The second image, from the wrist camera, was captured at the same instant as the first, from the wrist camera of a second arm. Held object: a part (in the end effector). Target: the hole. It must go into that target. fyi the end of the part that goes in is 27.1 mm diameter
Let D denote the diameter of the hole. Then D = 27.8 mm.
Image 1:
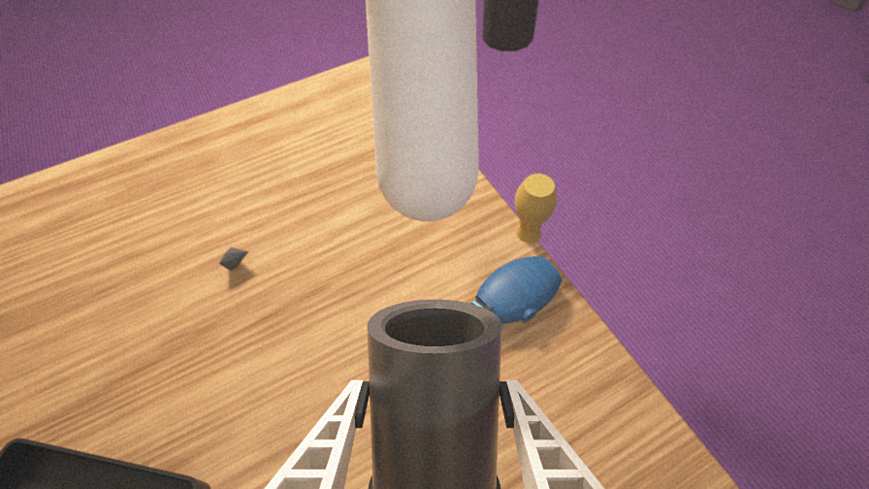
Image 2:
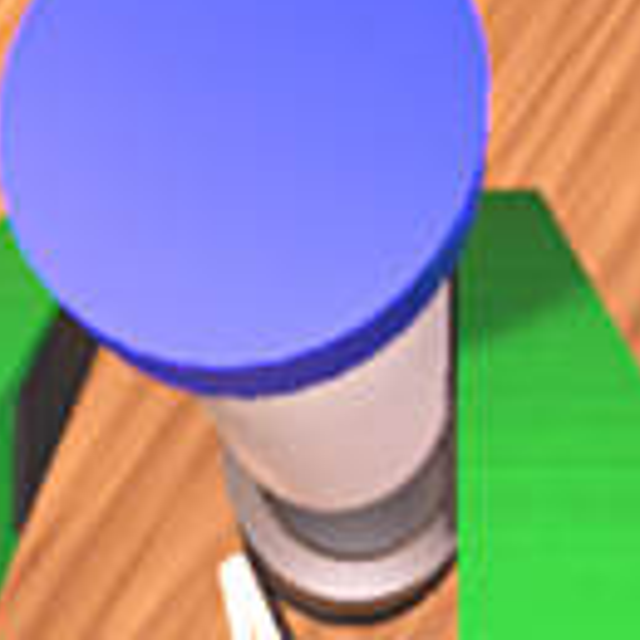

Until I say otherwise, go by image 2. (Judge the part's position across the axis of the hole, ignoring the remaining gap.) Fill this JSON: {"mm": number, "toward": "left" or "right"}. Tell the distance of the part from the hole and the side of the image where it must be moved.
{"mm": 2.0, "toward": "right"}

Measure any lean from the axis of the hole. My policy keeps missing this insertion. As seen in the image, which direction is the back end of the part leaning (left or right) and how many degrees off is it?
Left, 3.1 degrees

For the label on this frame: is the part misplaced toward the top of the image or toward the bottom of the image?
Top

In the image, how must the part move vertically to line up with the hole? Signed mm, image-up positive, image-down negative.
-0.7 mm
